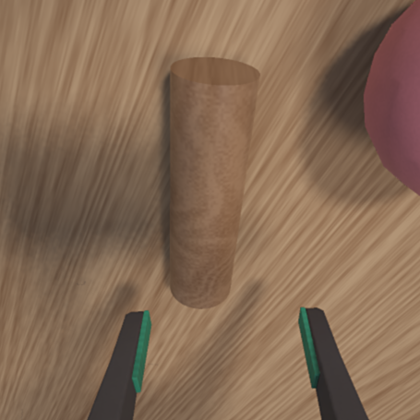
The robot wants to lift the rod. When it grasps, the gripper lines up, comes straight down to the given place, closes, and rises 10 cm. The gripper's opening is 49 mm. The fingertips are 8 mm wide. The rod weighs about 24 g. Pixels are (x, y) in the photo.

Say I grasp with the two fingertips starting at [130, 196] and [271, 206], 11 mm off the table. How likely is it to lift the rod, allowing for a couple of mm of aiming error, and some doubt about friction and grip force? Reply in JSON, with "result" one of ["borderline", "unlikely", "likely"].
{"result": "likely"}
